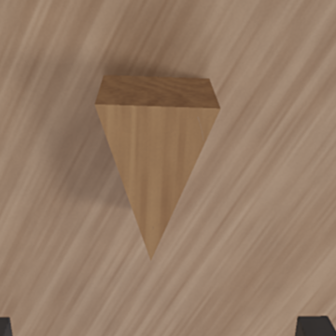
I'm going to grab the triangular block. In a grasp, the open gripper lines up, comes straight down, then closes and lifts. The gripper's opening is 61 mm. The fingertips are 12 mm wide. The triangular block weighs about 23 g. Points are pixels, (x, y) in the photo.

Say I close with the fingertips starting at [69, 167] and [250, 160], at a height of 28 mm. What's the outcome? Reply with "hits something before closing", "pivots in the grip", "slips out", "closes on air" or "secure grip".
secure grip
